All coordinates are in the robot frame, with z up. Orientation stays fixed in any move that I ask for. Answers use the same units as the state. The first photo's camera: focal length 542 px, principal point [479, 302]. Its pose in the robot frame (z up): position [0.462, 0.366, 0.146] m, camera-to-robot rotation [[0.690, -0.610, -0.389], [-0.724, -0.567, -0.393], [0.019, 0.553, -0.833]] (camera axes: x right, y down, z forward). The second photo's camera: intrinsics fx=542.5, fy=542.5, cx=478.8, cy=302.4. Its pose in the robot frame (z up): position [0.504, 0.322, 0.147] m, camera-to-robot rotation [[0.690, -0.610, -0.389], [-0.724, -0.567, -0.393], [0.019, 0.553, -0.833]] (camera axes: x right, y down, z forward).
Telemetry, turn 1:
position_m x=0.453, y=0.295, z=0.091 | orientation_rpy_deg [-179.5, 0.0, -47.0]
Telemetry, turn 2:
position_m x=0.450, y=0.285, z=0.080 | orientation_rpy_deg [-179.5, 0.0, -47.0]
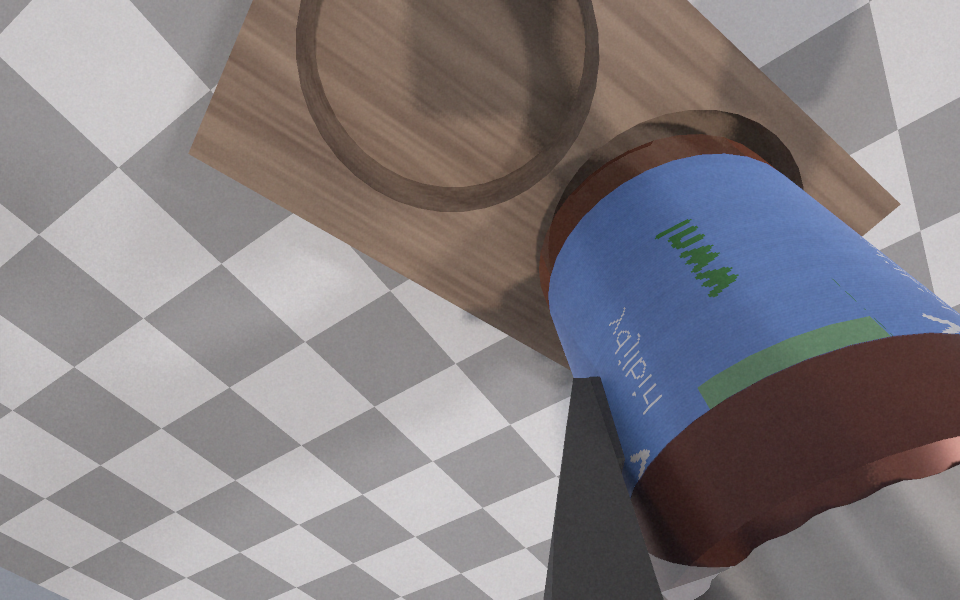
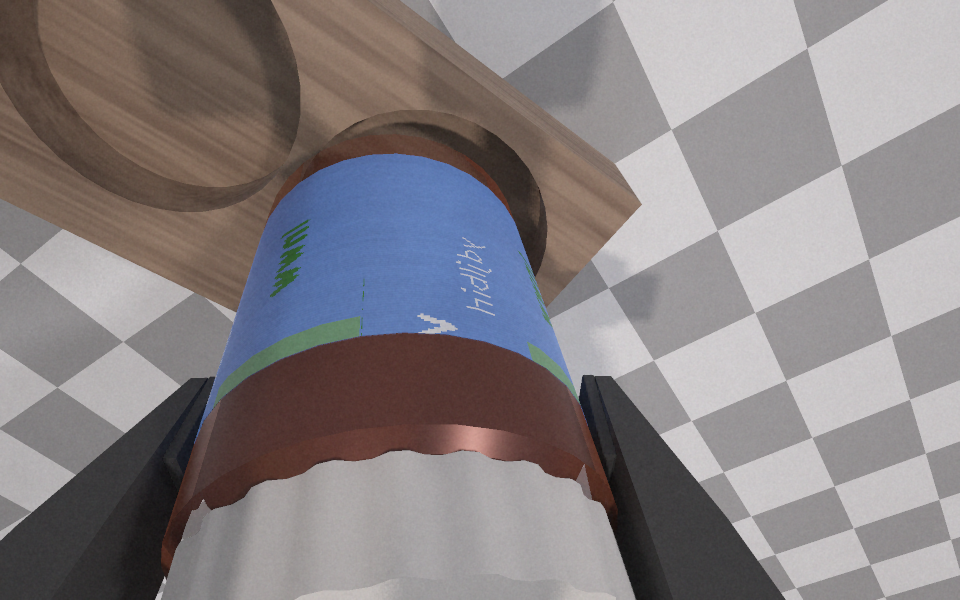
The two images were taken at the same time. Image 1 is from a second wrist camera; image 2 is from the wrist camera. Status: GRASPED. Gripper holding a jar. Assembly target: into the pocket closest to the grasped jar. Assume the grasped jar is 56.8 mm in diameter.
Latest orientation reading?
[-179.5, 0.0, -47.0]
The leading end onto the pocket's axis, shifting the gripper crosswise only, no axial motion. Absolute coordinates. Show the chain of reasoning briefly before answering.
Now at x=0.450, y=0.285, z=0.080
Move by x=0.004, y=-0.004, z=0.000
x: 0.450 + 0.004 = 0.454
y: 0.285 - 0.004 = 0.281
z: 0.080 + 0.000 = 0.080
Answer: x=0.454, y=0.281, z=0.080
